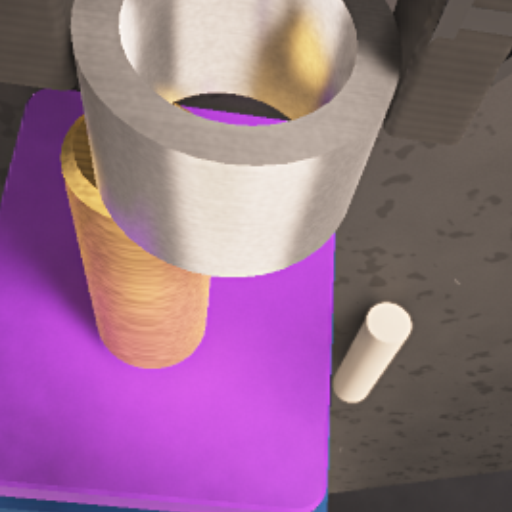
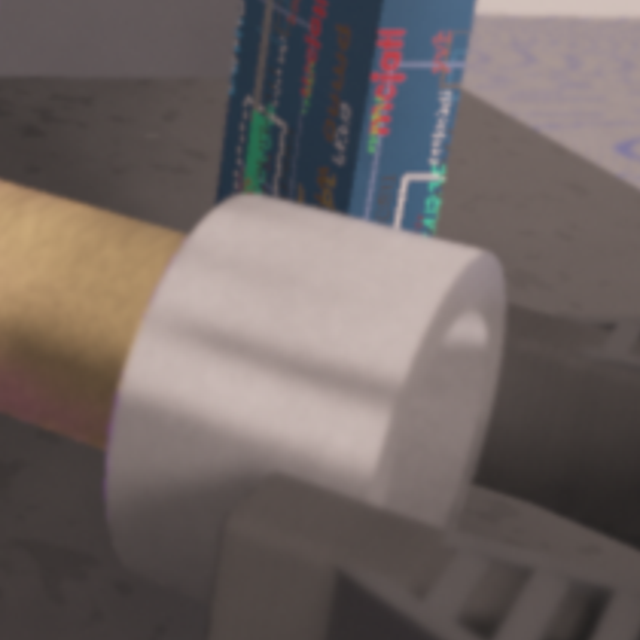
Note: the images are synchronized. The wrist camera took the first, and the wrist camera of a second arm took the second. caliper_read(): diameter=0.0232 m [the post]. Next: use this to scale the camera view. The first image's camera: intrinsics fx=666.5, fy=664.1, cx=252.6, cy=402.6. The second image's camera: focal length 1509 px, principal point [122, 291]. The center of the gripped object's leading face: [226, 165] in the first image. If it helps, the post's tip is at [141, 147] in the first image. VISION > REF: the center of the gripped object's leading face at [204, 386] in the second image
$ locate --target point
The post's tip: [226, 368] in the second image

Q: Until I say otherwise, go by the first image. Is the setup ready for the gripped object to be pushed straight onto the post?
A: Not yet. Move the gripped object 12 mm left and 5 mm to the far side. Then guide it straight on.
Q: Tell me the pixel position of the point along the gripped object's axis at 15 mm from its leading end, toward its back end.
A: [235, 79]
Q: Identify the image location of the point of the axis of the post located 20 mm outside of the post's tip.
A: [133, 24]
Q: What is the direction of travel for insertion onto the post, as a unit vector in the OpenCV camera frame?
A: [-0.11, 0.36, 0.93]
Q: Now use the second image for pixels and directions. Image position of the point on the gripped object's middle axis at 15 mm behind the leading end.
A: [359, 435]
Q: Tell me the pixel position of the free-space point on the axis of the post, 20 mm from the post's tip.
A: [418, 431]
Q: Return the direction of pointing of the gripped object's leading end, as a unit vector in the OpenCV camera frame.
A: [-0.87, -0.25, 0.43]
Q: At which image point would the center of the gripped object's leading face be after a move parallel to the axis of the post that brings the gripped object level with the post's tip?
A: [172, 376]
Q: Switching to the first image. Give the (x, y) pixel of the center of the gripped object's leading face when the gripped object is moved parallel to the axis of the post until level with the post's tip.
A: [224, 181]
